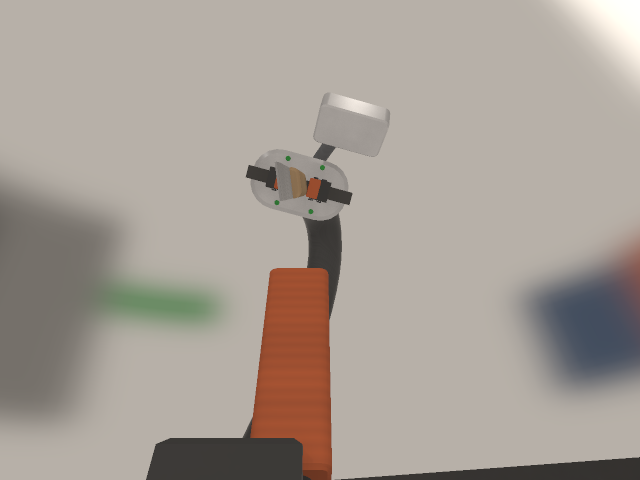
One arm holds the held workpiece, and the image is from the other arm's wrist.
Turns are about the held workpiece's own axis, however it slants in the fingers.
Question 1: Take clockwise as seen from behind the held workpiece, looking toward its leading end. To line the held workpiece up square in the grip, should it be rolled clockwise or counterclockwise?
Counterclockwise
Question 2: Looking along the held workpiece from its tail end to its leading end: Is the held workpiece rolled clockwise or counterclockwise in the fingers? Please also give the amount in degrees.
21.7° clockwise
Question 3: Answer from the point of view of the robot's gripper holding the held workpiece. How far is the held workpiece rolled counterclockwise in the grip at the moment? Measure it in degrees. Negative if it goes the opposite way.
-21.7
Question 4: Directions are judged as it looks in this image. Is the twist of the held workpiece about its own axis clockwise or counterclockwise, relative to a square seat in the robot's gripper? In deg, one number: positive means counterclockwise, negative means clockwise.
+21.7
